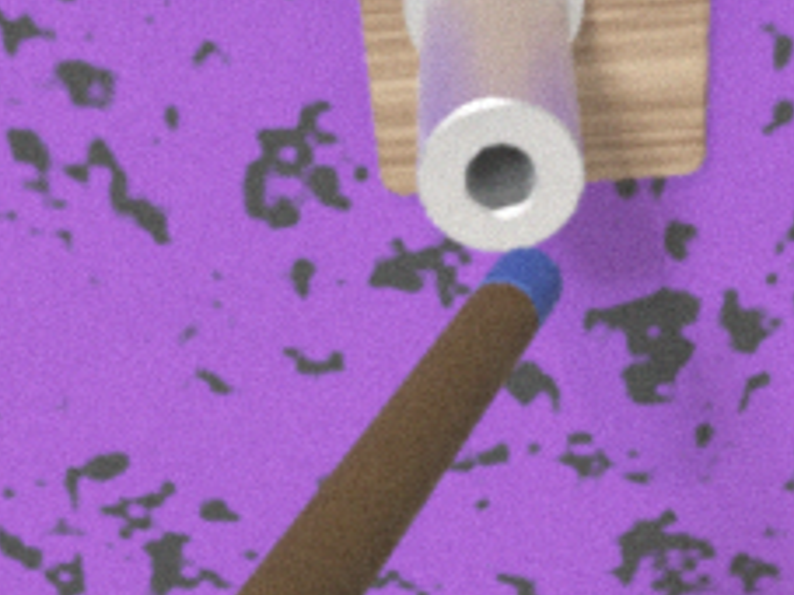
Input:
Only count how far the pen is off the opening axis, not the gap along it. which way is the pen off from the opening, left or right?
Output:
right

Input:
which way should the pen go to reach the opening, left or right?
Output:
left

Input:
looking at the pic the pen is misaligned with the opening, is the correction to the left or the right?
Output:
to the left

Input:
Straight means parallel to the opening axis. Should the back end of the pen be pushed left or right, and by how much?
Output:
Right, 14°

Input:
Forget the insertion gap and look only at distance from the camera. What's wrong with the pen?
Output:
Too close to the camera.

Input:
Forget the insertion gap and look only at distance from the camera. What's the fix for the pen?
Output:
Move it away from the camera.

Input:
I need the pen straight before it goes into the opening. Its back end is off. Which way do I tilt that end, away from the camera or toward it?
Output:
Away from the camera.

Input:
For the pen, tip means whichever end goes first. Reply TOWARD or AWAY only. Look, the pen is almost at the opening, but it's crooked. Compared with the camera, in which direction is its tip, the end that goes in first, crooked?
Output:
AWAY
